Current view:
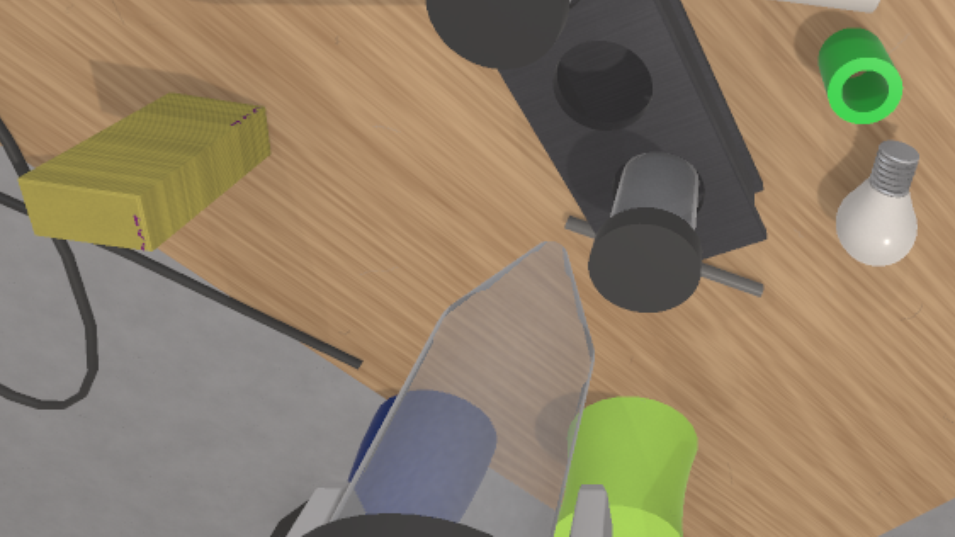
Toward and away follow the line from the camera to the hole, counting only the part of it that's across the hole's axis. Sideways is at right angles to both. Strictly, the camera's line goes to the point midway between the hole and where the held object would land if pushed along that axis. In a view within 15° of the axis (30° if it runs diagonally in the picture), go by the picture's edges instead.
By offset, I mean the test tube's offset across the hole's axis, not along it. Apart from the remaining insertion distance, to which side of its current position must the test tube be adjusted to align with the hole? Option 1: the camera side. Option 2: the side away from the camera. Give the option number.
2
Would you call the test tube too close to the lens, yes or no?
Yes
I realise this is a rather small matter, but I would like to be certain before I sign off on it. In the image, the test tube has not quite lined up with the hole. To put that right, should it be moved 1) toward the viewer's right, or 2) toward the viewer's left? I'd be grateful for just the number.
2
